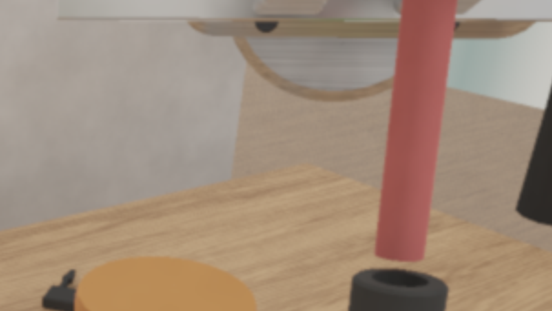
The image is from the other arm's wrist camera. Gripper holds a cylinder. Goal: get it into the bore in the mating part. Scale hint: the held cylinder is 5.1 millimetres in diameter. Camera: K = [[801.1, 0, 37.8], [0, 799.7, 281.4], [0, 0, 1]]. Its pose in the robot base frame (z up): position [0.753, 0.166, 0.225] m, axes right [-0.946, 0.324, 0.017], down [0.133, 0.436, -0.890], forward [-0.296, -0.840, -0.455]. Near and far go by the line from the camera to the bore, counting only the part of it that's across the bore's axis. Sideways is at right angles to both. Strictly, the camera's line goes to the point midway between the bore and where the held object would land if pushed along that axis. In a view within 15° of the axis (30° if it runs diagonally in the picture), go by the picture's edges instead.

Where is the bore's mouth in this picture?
[399, 279]
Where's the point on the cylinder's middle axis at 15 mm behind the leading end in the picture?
[415, 119]
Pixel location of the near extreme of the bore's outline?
[398, 286]
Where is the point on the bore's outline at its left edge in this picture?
[371, 275]
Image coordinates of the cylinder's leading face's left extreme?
[374, 253]
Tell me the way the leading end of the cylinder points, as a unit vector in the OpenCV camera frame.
[0.01, 0.96, 0.29]
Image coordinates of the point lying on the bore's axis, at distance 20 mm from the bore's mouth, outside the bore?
[426, 87]
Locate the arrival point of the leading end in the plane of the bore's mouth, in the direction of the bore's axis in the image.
[397, 268]
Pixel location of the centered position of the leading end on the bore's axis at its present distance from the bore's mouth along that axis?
[401, 266]
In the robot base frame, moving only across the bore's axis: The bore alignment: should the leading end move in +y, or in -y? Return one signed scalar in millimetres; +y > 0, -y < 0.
+3.4
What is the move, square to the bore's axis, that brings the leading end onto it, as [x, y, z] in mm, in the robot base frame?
[2.8, 3.4, 0.7]
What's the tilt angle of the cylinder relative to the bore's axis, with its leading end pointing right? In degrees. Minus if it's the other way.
+1
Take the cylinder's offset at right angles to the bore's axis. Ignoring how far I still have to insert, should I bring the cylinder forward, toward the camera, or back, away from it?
I should bring it forward.
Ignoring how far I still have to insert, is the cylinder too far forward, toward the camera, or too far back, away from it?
It's too far back.
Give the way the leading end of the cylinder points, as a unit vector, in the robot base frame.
[0.03, 0.18, -0.98]
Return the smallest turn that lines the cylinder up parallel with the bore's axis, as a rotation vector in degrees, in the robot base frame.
[-1, -1, 0]
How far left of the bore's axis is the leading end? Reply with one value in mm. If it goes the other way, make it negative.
+0.4
